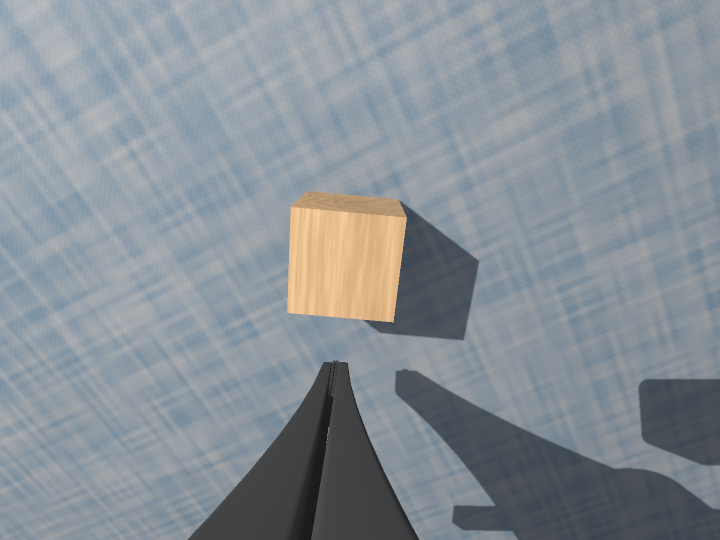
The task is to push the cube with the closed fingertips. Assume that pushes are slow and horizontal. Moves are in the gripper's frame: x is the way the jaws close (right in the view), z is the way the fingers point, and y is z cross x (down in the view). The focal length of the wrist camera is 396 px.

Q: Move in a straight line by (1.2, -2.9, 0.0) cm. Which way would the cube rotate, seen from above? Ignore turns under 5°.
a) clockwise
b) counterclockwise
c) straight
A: b

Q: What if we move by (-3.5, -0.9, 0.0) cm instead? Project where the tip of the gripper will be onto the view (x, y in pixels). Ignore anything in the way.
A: (223, 350)

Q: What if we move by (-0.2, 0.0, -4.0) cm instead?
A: (313, 479)

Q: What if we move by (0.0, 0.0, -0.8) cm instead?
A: (334, 390)
